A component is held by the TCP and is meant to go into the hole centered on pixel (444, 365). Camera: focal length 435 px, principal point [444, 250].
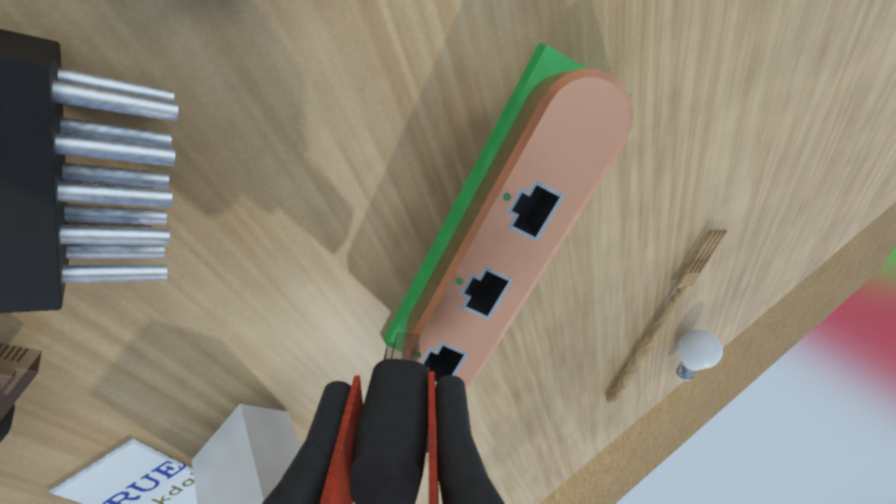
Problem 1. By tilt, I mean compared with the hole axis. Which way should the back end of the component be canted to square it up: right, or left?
It should be canted right.

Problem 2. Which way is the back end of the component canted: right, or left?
It's canted left.

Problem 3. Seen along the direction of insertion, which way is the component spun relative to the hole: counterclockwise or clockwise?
It's spun counterclockwise.

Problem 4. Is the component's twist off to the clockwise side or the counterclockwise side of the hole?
counterclockwise

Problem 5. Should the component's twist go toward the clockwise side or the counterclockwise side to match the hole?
clockwise

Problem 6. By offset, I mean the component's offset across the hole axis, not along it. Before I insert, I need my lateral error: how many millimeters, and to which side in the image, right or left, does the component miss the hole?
10.8 mm, left

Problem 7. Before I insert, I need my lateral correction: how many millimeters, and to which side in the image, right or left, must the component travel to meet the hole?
10.8 mm, right

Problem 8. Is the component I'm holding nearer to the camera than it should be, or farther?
It's nearer than it should be.

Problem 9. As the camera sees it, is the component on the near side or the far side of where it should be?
the near side
